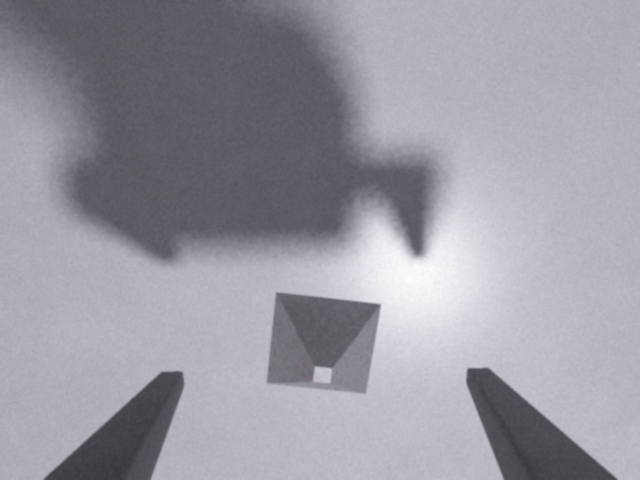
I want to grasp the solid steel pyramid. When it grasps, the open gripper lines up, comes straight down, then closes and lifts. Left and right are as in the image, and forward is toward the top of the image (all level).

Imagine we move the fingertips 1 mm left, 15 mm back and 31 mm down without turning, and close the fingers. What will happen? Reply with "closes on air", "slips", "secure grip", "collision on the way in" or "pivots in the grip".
slips
